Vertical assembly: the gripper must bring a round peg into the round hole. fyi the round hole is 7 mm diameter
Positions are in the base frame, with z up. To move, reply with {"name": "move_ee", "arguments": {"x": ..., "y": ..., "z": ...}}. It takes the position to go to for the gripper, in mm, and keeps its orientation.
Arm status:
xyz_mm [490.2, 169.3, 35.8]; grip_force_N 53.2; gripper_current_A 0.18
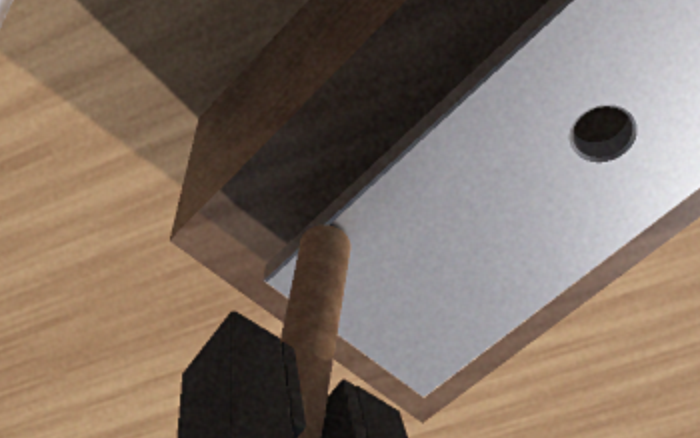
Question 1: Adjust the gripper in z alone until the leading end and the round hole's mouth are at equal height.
{"name": "move_ee", "arguments": {"x": 490.2, "y": 169.3, "z": 35.3}}
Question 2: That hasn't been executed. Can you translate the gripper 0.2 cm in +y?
{"name": "move_ee", "arguments": {"x": 490.2, "y": 171.3, "z": 35.8}}
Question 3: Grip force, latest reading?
53.2 N
